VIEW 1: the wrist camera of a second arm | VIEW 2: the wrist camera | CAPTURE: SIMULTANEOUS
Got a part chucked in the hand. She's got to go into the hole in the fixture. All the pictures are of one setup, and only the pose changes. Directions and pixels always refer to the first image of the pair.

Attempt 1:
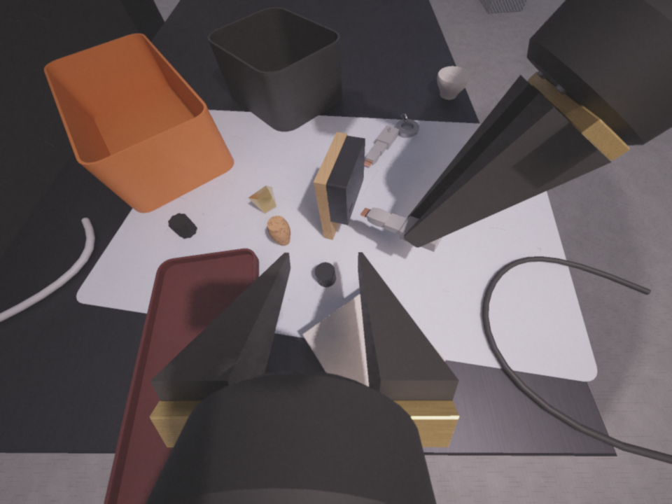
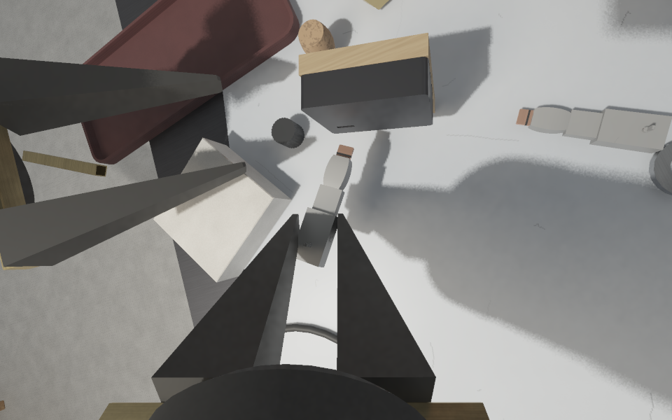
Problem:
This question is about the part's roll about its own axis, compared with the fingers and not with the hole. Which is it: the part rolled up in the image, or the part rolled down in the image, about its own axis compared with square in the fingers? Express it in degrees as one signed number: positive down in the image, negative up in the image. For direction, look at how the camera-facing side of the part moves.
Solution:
17

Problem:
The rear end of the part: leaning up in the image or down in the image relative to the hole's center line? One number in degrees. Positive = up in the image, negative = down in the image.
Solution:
-8

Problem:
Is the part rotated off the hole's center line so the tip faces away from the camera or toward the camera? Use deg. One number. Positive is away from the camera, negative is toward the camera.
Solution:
18

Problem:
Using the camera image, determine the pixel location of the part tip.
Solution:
[362, 211]

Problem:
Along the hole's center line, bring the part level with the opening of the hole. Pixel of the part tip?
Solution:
[350, 209]

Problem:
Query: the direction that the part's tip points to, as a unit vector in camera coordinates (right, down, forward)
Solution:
[-0.81, -0.39, 0.44]

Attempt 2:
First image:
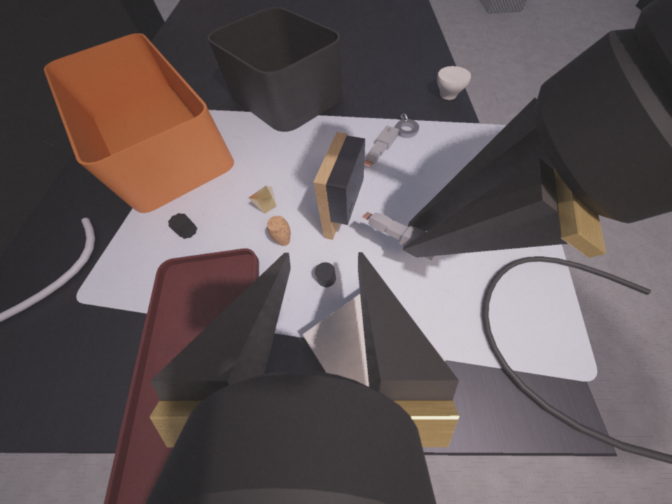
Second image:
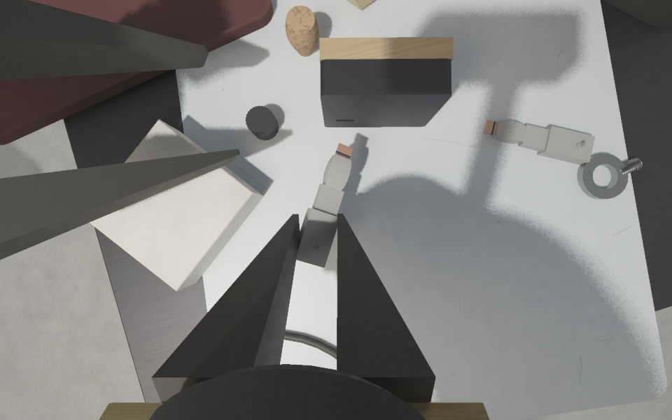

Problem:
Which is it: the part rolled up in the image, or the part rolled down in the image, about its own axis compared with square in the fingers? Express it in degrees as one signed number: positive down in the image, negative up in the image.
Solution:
-19

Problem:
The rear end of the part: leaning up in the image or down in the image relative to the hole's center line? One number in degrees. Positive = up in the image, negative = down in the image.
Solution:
-13

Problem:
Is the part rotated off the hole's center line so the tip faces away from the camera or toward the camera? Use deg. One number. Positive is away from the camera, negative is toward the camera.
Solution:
13

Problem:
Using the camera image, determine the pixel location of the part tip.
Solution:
[364, 214]

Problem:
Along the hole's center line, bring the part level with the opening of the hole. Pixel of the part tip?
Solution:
[351, 211]

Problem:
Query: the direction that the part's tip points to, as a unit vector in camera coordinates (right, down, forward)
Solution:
[-0.82, -0.47, 0.34]

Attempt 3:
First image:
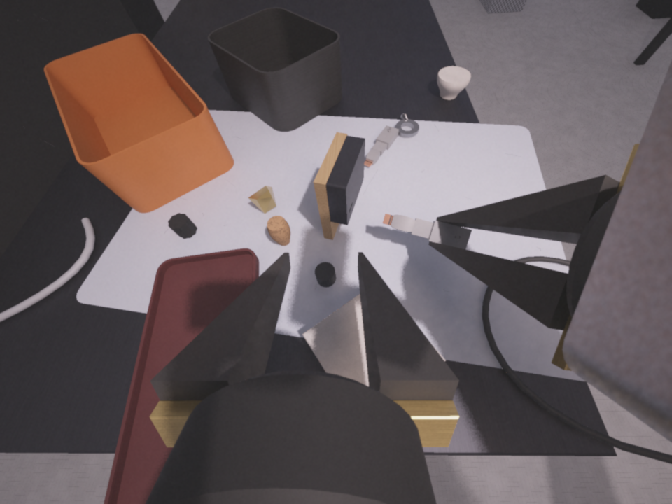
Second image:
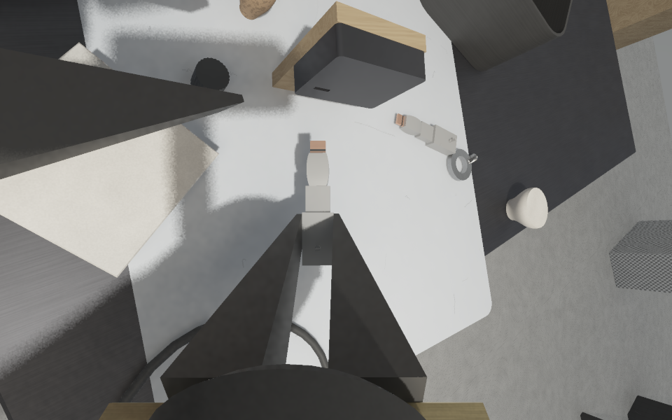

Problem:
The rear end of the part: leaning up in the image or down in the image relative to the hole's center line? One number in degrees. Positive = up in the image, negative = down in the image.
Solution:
-3

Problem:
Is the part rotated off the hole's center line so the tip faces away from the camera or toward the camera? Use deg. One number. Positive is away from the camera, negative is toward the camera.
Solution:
-1

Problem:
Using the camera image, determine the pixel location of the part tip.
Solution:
[383, 218]

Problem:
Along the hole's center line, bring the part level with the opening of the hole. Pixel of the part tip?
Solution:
[349, 211]

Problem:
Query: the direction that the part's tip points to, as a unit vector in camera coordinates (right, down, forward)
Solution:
[-0.95, -0.28, 0.15]
